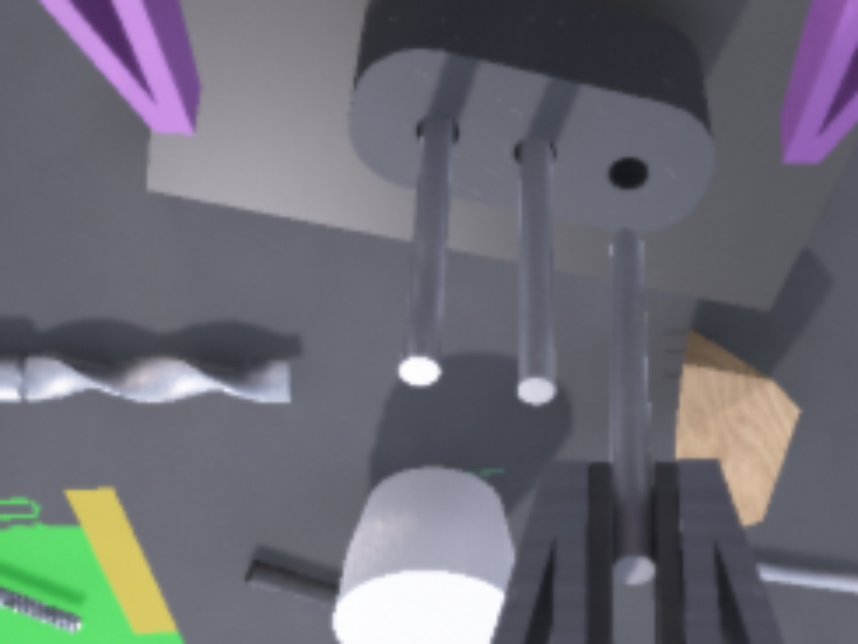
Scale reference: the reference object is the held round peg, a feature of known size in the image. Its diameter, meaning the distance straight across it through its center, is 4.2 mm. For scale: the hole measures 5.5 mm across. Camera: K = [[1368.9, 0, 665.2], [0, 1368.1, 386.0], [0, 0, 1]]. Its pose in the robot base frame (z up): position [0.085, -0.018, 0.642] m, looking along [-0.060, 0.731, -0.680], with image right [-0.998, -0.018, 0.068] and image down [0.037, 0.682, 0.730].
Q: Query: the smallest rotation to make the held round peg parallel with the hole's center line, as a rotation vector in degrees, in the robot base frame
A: [-6, -2, 0]
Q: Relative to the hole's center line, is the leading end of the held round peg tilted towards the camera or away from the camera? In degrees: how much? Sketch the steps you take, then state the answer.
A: If it were straight, the held round peg would be seen about 41° from end-on
It's seen about 35° from end-on
Its tail end leans 41 - 35 = 6° towards the camera, so its leading end points away from the camera
So: 6 degrees away
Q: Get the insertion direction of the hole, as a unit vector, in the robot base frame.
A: [0.00, 0.00, -1.00]
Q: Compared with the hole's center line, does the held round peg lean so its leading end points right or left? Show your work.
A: Leading end at x=626, y=235
50 mm back along its center line: x=632, y=512
If it were straight, that would be at x=648, y=542
The difference has a component of 13.4 px left
At about 9.5 px/mm, that's 13.4 / 9.5 = 1.4 mm
Its tail end leans asin(1.4 / 50) = 2° that way, so its leading end points right
So: right
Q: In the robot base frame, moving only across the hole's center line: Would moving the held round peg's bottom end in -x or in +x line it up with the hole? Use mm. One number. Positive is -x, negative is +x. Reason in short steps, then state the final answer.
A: Move right ≈ 1.0 mm, along [-1.00, -0.06, 0.00]
Move away from the camera ≈ 0.0 mm, along [-0.06, 1.00, 0.00]
x: 1.0 × -1.0 + 0.0 × -0.06 = -1.0 mm
So: 1.0
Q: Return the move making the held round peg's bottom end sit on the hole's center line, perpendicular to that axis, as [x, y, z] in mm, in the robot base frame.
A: [-1.0, -0.1, 0.0]
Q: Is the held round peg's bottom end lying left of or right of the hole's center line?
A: left
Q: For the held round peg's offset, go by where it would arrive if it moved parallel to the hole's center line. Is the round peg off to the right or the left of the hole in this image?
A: The left
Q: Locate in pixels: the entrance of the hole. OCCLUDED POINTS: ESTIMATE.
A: x=628, y=174
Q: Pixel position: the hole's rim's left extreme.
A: x=608, y=175
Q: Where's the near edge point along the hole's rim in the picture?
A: x=627, y=158
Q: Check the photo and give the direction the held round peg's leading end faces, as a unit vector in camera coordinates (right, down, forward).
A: [-0.04, -0.66, 0.75]
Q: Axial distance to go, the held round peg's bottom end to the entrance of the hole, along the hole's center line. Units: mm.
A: 12.7 mm
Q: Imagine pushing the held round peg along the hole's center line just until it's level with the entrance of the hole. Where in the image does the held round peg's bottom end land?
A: x=621, y=174
